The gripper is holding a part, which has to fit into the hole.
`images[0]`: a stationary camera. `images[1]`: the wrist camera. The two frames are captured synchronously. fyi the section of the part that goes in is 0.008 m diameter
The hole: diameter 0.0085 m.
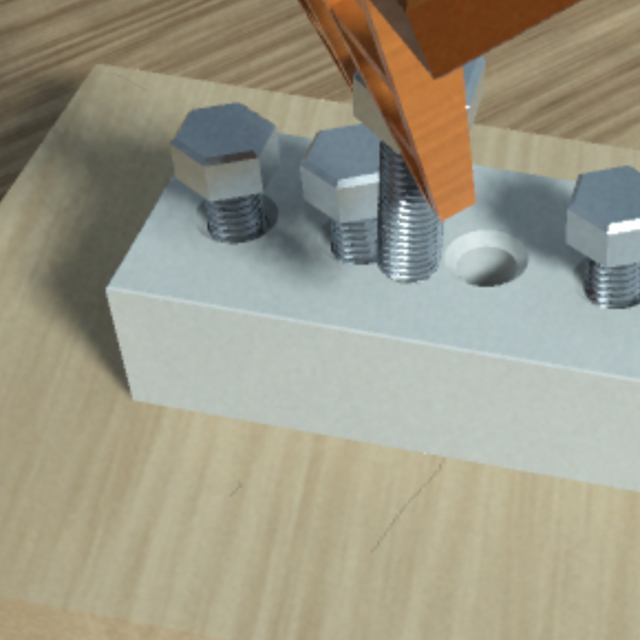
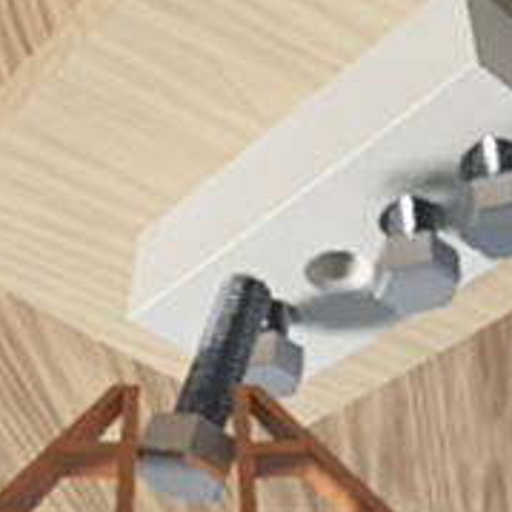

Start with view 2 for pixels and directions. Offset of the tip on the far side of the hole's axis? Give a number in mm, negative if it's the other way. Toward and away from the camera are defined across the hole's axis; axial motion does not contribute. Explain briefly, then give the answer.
View 2: tip at (248, 288), hole at (336, 271)
View 1: tip at (408, 259), hole at (486, 258)
Let g be the gap along the axis, d the offset away from view 2's camera, and s the offset to the right in view 2
s ≈ -14.4 mm
In view 2 it looks 2.4 mm out along the axis: 0.77 g + 0.64 d + 0.03 s = 2.4
In view 1 it looks -9.6 mm across the axis (right is positive): 0.89 d - 0.45 s = -9.6
Solving: g = 18.7 mm, d = -18.1 mm
So: -18.1
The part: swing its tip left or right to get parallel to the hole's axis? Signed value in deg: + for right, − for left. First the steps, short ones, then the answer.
Tip at (248, 288)
30 mm back along its center line: (187, 451)
If it were straight, that would be at (236, 459)
The difference has a component of 49.0 px left
At about 7.41 px/mm, that's 49.0 / 7.41 = 6.6 mm
Its back end leans asin(6.6 / 30) = 13° that way, so its tip points right
So: -13
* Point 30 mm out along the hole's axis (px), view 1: (483, 79)
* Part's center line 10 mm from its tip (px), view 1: (411, 209)
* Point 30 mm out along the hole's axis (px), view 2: (337, 415)
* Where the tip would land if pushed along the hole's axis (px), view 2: (253, 200)
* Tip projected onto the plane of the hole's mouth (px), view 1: (415, 366)
